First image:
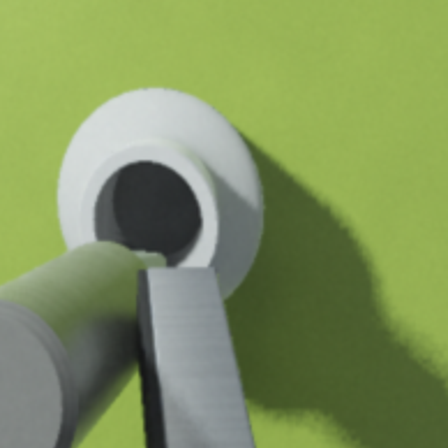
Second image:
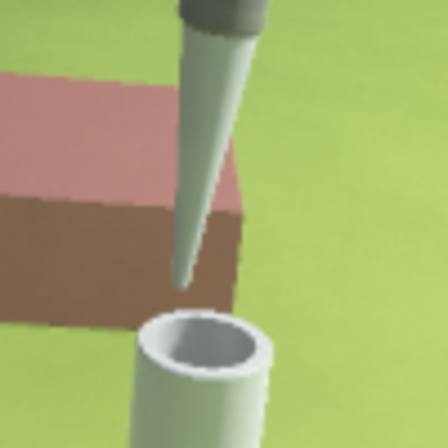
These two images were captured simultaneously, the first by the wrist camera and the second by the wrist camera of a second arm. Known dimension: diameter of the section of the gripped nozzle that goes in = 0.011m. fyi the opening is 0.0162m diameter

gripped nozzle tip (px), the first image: (158, 262)
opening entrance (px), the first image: (147, 221)
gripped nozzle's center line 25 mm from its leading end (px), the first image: (128, 288)
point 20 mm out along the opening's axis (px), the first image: (140, 234)
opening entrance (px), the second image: (204, 342)
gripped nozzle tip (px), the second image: (179, 285)
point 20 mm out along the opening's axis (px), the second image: (217, 224)
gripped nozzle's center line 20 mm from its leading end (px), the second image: (199, 160)
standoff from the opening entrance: 9 mm
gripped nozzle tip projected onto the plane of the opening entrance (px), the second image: (175, 336)
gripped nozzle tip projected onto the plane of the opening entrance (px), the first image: (160, 256)
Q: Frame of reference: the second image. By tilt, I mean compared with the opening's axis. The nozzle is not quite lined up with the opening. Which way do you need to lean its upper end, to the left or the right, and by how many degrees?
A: To the left, 3°
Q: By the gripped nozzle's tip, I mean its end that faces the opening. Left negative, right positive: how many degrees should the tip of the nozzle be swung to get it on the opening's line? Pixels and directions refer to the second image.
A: 3°
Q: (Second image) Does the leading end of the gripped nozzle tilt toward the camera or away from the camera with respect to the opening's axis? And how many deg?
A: toward, 5°
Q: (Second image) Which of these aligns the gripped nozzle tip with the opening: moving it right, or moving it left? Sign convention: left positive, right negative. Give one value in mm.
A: -5
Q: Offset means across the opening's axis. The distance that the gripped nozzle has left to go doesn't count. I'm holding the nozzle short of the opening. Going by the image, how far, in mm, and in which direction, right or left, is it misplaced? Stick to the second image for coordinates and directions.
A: 5 mm, left
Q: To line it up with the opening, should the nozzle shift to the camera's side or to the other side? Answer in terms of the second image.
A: the camera's side
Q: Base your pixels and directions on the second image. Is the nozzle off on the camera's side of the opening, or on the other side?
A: the other side
